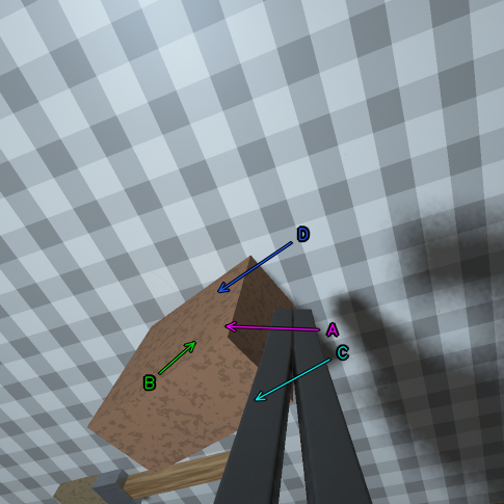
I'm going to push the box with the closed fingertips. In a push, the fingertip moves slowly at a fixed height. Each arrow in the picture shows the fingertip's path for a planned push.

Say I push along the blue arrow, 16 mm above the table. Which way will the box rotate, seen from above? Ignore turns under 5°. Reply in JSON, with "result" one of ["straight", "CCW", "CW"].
{"result": "CCW"}
